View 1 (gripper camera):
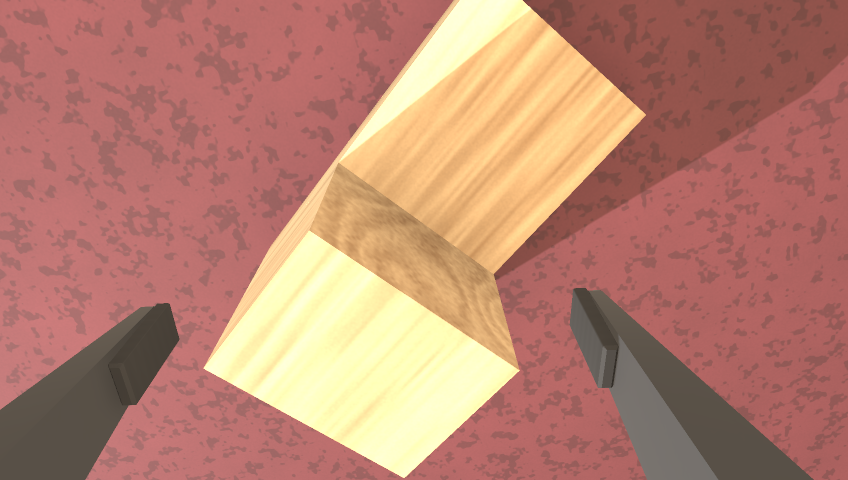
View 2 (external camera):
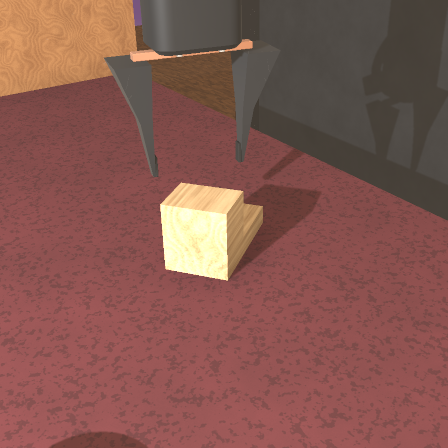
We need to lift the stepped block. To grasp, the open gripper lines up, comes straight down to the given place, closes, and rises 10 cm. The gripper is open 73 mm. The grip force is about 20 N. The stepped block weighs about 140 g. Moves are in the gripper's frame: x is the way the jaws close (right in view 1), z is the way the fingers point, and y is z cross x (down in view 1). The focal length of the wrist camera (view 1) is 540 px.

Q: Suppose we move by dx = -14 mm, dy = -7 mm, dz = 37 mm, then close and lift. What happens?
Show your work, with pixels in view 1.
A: Open fingertips: (175, 211) and (476, 200)
Their height above the table: 43 mm
Way in: clear.
The fingers overlap it by 22 mm from their tips.
They meet a corner or a slope.
That's too steep for friction to hold.
Answer: It slips out as the fingers close.

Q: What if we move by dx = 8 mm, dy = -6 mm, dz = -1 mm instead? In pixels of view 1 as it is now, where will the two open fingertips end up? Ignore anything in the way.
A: (208, 295) and (618, 280)

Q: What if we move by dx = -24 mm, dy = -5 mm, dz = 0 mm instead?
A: (35, 300) and (439, 285)

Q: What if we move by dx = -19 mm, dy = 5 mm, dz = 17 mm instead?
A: (124, 300) and (460, 288)
